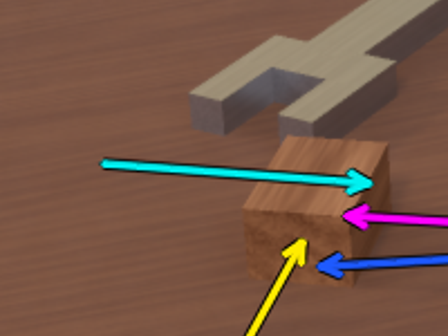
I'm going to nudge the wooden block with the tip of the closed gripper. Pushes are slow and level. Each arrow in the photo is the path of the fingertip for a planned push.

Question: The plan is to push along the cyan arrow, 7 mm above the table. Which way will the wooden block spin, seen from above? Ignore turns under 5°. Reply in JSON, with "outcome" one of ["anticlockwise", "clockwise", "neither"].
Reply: {"outcome": "clockwise"}
